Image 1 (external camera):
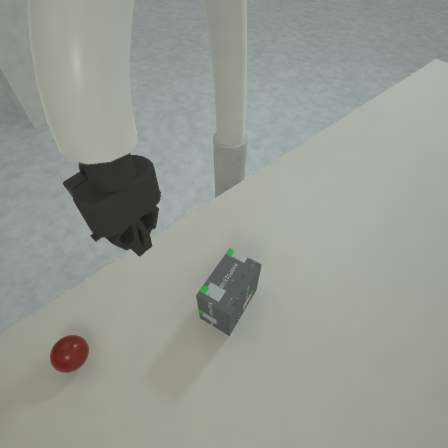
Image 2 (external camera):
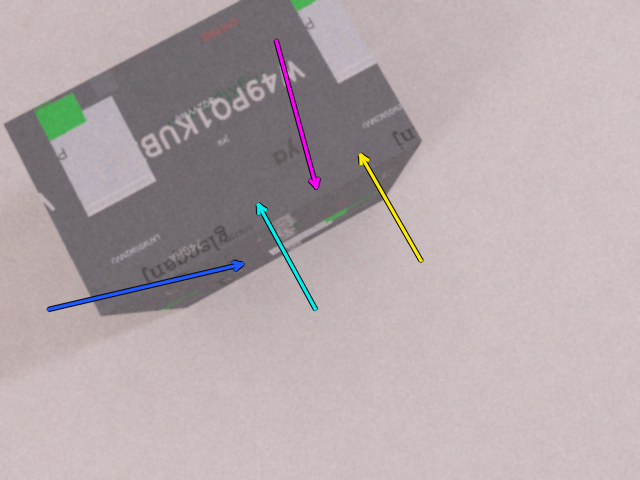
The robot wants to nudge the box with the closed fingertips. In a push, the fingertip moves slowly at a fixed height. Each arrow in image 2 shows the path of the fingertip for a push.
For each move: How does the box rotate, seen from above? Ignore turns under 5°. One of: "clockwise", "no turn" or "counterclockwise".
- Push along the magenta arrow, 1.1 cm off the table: clockwise
